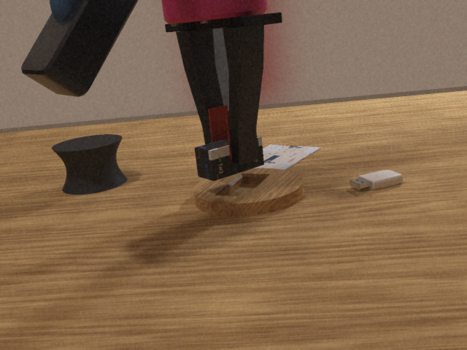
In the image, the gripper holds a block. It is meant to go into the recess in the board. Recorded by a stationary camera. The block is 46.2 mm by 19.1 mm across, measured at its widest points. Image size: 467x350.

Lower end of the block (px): (231, 170)
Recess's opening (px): (243, 184)
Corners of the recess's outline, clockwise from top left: (217, 194), (242, 174), (267, 174), (244, 195)
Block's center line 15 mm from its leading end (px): (229, 150)
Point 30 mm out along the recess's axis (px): (239, 144)
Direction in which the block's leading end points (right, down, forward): [0.10, 0.95, 0.29]
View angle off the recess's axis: 72.3°
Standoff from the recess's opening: 12 mm
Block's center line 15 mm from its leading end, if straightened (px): (229, 150)
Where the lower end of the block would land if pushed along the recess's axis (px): (233, 185)
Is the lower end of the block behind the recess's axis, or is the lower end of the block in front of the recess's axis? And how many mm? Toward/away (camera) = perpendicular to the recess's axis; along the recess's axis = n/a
Unclear from this view: probably between 8 mm in front and 2 mm behind. I'd look again from closer, or from another side.
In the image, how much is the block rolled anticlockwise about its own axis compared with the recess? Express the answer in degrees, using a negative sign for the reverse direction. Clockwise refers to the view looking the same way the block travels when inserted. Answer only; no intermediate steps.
-28.6
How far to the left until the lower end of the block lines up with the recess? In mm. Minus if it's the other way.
-8
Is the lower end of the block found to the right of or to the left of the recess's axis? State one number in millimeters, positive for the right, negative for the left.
-8
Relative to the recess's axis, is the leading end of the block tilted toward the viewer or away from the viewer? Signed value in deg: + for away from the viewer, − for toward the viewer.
0.0
